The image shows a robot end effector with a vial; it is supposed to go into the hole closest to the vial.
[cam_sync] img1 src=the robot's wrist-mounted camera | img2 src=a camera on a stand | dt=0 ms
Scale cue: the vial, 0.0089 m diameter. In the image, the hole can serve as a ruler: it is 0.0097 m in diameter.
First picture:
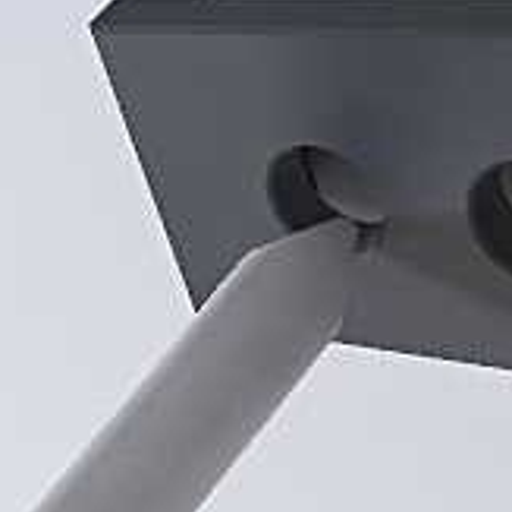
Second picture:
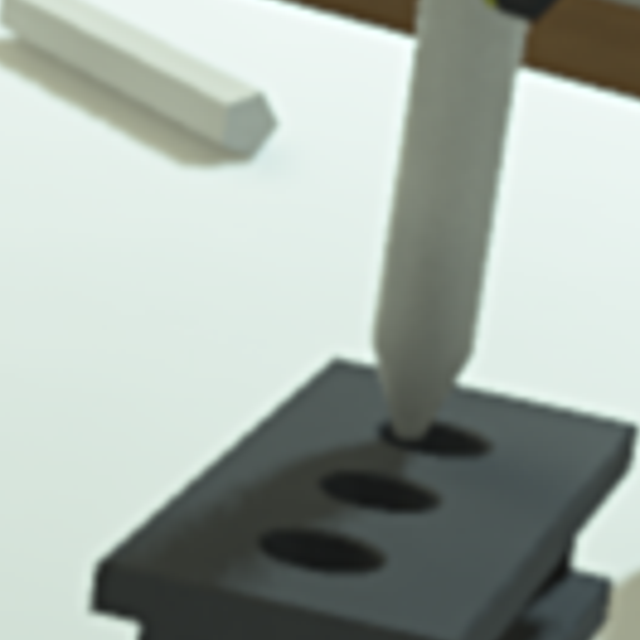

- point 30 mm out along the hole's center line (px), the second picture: x=486, y=99
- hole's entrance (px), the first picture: x=324, y=204
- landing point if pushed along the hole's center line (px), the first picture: x=346, y=227
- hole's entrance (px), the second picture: x=433, y=437
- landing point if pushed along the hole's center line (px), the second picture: x=407, y=437
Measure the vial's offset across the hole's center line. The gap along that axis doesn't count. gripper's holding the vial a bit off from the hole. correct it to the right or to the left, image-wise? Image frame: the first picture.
to the left
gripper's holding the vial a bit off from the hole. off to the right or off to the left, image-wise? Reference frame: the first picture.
to the right
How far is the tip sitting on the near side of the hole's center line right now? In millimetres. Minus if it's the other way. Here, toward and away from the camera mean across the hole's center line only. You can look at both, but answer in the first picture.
-0.3
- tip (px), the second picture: x=408, y=435
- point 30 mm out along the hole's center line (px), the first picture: x=98, y=475
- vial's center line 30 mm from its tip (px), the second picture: x=460, y=96
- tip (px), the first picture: x=345, y=229
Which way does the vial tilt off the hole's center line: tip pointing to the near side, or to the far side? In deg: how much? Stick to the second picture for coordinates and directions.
0 degrees
